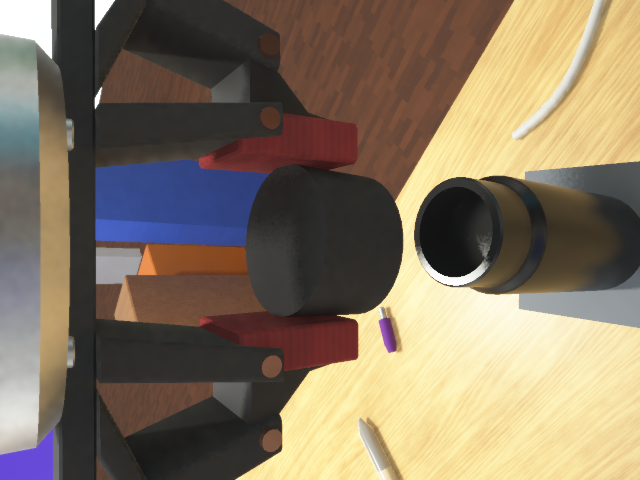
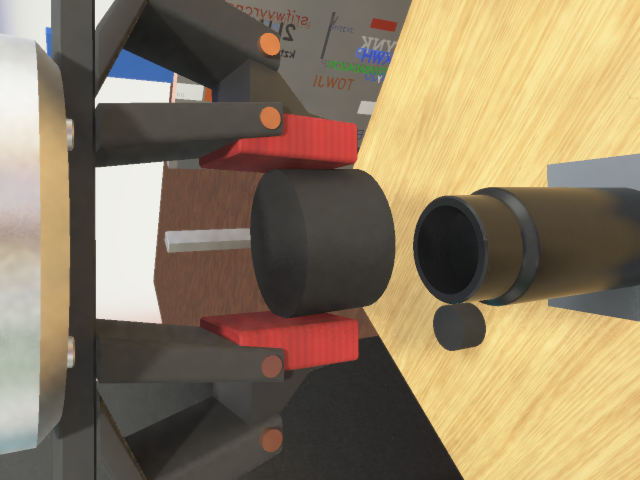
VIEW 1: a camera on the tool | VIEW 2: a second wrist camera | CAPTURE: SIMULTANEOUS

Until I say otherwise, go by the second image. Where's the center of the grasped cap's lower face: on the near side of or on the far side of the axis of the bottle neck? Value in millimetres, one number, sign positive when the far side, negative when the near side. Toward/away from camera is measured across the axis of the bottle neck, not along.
-4
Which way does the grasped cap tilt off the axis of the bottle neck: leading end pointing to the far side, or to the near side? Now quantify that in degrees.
0°
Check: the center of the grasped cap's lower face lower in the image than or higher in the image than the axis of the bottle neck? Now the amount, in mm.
5 mm higher
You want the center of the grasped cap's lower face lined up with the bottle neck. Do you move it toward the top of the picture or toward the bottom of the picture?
Down
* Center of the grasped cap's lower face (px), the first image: [355, 245]
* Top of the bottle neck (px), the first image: [453, 232]
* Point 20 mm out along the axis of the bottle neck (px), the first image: [405, 228]
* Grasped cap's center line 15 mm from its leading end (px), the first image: [307, 241]
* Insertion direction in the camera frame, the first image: [0.81, 0.04, 0.58]
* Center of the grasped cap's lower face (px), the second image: [355, 238]
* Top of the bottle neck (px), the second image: [445, 249]
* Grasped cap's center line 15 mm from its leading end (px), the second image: [303, 242]
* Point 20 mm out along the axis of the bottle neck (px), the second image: [391, 253]
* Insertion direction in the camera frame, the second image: [0.89, -0.05, 0.46]
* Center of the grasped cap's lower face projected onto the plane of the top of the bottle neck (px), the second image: [454, 232]
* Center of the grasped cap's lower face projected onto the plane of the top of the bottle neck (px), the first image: [441, 248]
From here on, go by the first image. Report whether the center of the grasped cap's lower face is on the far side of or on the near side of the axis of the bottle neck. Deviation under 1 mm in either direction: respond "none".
Far side
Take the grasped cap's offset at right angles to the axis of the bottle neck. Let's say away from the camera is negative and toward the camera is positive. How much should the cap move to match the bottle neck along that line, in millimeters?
+4 mm
